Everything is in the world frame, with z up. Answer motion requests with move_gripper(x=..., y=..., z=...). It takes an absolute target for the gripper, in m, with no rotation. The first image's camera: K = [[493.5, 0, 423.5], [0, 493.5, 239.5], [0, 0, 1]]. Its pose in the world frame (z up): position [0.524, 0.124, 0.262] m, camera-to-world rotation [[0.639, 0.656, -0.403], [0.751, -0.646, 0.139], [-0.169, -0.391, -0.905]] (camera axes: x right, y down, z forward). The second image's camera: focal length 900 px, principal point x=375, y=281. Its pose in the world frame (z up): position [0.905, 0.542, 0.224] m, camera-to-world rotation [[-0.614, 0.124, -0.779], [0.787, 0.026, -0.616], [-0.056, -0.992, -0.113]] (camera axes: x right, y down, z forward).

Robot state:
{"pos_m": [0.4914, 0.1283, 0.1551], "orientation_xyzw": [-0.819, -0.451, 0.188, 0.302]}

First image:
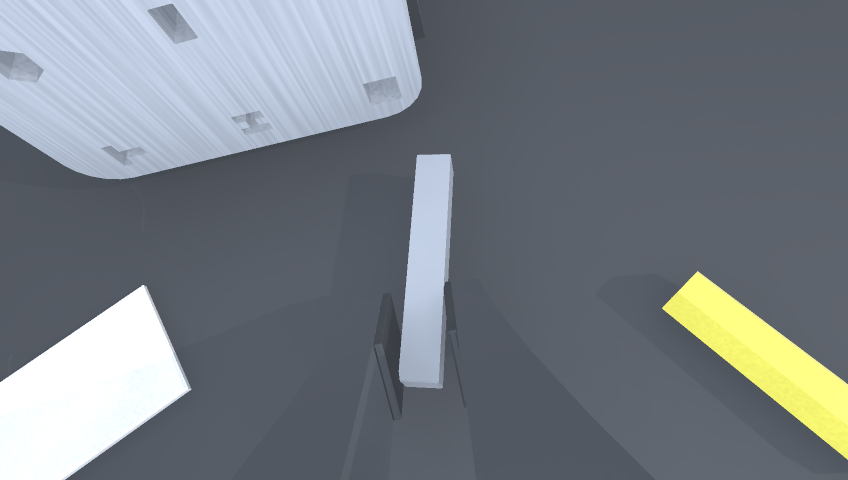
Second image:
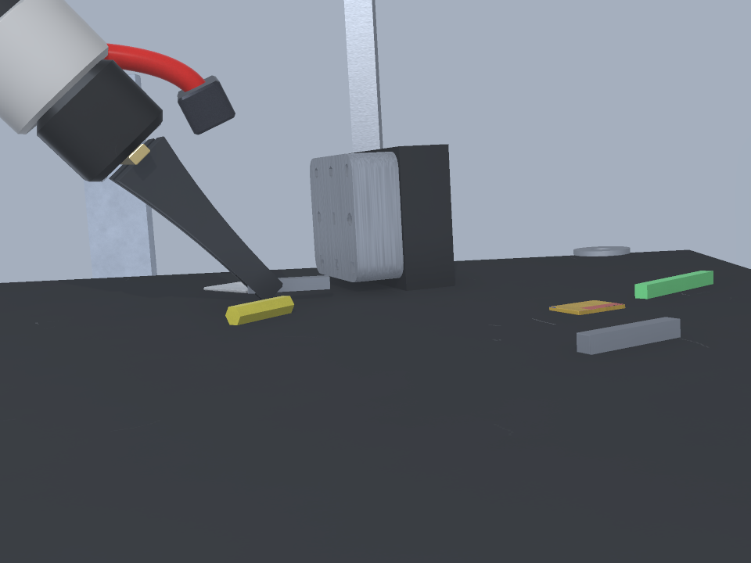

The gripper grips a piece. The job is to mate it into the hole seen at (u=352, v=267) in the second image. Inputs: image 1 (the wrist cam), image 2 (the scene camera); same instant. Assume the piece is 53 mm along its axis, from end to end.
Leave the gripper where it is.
move_gripper(x=0.4914, y=0.1283, z=0.1551)
